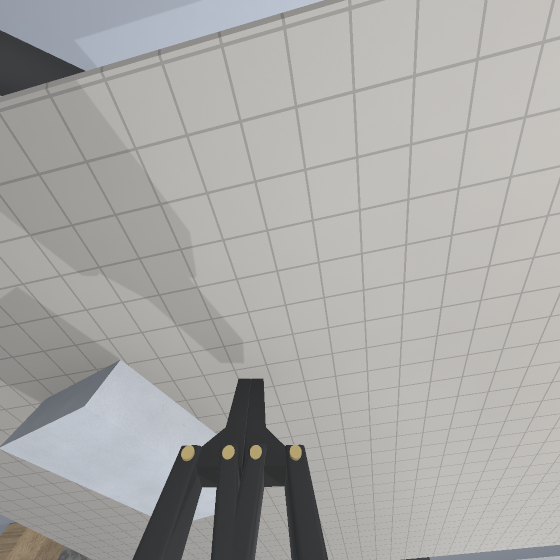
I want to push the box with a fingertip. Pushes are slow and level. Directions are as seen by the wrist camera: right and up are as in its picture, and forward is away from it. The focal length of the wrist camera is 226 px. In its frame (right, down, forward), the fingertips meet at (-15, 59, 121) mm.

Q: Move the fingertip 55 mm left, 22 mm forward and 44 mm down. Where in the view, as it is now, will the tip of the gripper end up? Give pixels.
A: (169, 442)

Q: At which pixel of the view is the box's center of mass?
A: (150, 455)

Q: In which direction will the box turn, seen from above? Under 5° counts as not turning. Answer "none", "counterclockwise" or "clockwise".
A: none
